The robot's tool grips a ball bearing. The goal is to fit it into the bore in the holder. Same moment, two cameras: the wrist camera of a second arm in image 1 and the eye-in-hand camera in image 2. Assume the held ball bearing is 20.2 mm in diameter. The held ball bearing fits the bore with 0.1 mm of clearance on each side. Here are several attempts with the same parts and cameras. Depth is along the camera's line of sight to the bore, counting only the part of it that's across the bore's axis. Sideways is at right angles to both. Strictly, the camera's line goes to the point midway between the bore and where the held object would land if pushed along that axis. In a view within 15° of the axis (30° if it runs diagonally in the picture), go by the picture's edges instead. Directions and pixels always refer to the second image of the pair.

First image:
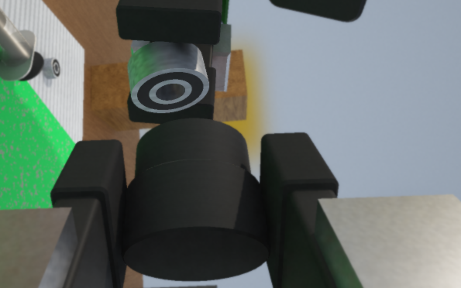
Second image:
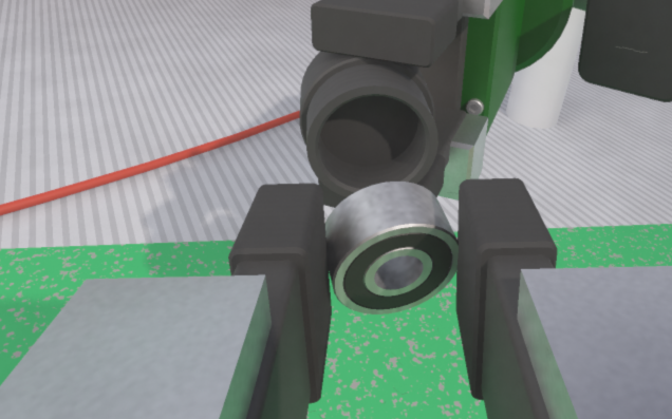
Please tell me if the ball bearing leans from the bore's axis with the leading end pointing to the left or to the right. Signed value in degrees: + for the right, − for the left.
-7
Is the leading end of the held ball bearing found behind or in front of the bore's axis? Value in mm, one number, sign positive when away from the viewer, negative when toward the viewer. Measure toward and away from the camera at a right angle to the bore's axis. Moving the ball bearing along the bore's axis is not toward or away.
4.7
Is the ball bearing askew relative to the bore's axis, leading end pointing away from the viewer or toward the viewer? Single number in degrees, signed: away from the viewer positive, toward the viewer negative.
-10
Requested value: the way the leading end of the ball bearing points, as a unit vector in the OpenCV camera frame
[-0.26, -0.59, 0.77]

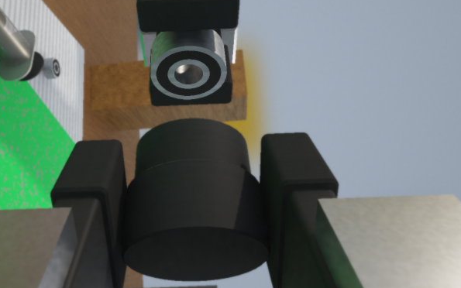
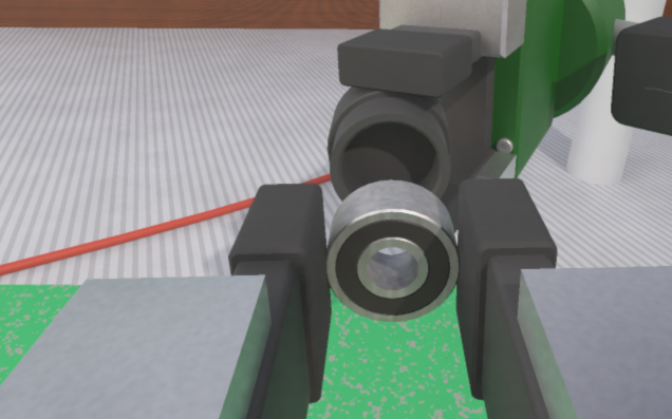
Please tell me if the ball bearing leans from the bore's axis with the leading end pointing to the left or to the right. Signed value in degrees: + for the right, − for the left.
0
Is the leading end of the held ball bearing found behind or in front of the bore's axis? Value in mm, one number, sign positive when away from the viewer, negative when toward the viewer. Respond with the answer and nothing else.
0.0
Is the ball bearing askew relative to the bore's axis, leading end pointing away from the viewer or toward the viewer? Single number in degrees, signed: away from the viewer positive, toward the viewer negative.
0
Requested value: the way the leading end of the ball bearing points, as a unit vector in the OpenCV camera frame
[0.00, -0.37, 0.93]

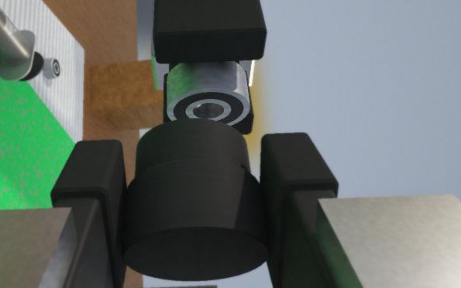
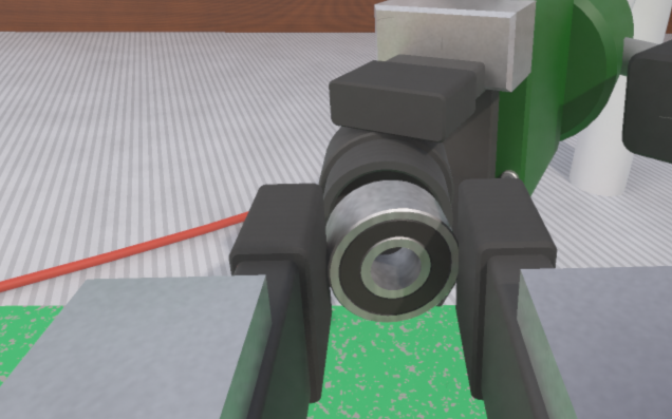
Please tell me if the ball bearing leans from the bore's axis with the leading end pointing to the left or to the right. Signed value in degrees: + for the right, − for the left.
-9
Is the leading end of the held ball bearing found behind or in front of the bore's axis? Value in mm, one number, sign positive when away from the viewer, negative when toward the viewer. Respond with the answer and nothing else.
-4.4
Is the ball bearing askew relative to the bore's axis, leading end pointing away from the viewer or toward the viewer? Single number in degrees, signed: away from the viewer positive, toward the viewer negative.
0
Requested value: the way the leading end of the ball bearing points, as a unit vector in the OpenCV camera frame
[-0.15, -0.37, 0.92]

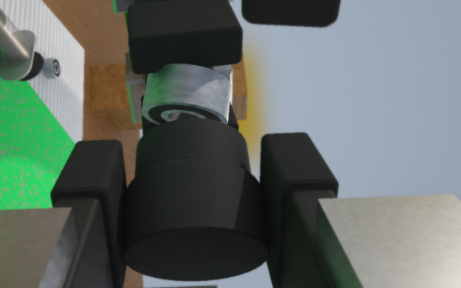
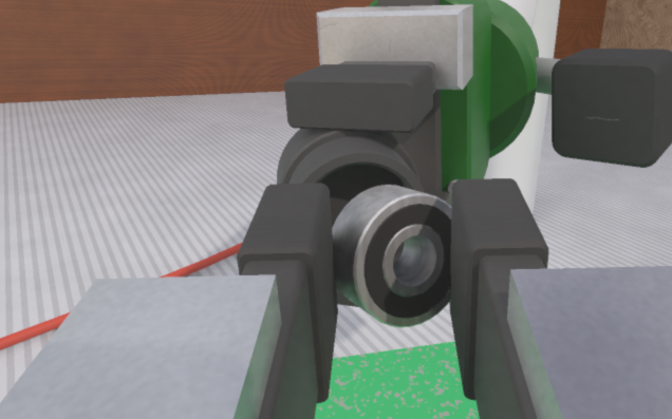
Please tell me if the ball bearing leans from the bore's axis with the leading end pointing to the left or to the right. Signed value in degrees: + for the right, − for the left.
-21
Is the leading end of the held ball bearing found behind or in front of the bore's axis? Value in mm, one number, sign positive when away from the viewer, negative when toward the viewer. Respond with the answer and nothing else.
2.2
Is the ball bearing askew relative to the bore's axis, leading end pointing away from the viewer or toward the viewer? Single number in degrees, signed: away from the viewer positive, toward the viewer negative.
4
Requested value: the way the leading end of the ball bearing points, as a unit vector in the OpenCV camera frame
[-0.49, -0.06, 0.87]
